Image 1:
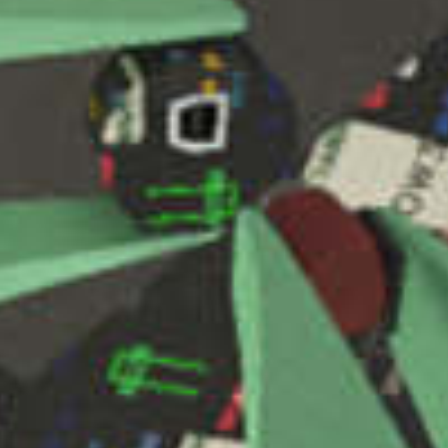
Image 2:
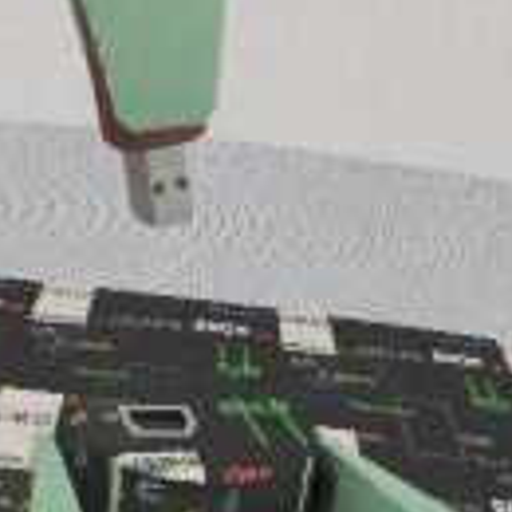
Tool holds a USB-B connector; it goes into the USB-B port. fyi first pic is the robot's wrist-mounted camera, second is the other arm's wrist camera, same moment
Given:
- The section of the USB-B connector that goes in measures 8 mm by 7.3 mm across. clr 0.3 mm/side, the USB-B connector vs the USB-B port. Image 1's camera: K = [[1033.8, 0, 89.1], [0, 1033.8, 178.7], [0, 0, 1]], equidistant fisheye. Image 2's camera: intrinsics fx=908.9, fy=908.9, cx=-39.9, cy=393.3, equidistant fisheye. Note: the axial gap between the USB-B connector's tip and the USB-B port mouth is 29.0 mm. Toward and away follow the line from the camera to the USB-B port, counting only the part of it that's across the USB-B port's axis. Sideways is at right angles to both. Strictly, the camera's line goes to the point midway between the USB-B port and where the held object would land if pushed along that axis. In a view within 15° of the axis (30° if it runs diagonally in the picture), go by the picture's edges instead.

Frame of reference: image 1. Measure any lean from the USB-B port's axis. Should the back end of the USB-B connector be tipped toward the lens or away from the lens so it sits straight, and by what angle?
Away from the lens, 15°
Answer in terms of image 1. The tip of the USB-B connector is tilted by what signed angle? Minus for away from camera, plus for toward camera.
-15°
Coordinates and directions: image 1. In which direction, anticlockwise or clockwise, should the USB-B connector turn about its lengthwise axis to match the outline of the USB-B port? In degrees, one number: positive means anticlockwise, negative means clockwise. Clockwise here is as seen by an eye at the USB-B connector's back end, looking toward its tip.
-8
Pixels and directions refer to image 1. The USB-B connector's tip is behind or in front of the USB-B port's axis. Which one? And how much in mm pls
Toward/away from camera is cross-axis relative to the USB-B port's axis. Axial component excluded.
3 mm behind
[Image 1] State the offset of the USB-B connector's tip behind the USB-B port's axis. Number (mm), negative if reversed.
+3
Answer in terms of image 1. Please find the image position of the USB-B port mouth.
(197, 122)
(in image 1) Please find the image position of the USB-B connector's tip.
(284, 205)
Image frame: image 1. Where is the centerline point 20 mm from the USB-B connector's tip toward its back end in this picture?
(316, 251)
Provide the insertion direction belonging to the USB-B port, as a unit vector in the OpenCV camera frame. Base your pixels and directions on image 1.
[-0.18, -0.50, 0.85]
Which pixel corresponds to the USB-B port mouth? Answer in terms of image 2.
(159, 420)
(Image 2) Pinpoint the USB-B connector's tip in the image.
(166, 216)
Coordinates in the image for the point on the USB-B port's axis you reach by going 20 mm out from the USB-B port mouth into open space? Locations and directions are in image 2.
(170, 288)
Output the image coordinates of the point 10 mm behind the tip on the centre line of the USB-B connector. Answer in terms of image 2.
(156, 149)
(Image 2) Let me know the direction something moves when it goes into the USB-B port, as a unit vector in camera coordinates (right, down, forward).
[0.00, 0.92, 0.39]
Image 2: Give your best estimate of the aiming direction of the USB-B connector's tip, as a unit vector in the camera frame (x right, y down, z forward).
[0.22, 0.84, 0.50]
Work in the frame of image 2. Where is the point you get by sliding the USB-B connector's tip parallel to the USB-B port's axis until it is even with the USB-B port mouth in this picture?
(152, 403)
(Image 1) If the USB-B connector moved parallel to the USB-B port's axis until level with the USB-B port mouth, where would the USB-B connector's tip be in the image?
(230, 121)
